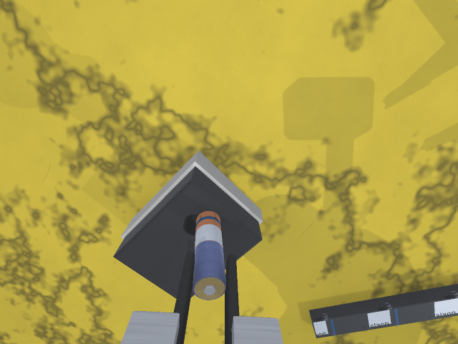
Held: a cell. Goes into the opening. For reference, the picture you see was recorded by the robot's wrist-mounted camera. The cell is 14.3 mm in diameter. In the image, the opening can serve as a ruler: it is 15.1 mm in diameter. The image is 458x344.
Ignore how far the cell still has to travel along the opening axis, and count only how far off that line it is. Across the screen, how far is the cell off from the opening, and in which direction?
7.4 mm to the right
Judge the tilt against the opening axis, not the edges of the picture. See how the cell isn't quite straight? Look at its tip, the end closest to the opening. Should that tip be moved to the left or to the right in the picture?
Right
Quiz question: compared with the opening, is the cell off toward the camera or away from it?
Toward it
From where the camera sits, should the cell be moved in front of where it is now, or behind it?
behind
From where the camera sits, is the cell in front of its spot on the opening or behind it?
in front
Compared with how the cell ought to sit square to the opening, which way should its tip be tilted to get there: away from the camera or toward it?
Away from the camera
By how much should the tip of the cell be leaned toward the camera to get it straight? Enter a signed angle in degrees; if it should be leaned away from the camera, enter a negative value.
-2°
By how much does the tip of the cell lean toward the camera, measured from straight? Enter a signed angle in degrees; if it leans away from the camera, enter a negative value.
2°
